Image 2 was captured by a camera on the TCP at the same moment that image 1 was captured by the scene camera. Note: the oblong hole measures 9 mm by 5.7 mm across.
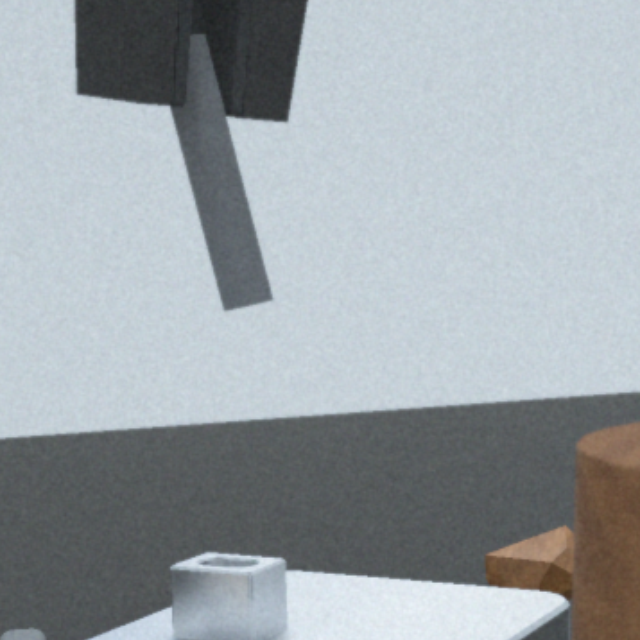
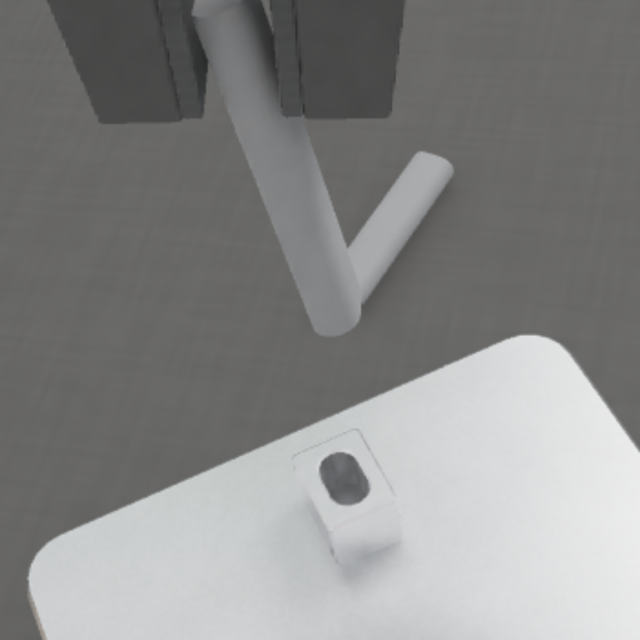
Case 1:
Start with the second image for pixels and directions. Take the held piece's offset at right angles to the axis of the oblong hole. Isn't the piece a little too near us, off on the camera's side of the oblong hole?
Yes

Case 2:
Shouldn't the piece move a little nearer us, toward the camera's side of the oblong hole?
No

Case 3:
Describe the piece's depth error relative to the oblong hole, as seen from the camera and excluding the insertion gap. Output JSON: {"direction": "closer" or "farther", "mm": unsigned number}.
{"direction": "closer", "mm": 2.5}

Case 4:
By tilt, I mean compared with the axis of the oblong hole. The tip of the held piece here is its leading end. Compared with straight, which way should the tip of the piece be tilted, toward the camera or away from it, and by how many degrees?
Away from the camera, 11°

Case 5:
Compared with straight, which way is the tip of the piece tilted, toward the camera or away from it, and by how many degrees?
Toward the camera, 11°

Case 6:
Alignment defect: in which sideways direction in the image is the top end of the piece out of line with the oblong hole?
Left

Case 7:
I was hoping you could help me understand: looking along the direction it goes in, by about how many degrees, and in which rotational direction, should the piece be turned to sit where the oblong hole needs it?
25° counterclockwise

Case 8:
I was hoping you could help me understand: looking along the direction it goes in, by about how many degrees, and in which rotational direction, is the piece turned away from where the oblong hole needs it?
25° clockwise

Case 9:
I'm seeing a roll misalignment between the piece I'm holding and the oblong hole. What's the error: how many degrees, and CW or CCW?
25° CW

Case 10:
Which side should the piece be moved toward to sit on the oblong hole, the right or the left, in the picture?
left

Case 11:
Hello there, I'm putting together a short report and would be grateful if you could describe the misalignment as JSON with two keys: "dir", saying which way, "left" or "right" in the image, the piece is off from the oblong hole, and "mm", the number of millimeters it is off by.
{"dir": "right", "mm": 3.5}

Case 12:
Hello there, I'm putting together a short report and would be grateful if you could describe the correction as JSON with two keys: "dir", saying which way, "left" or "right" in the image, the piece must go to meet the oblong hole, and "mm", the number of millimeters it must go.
{"dir": "left", "mm": 3.5}
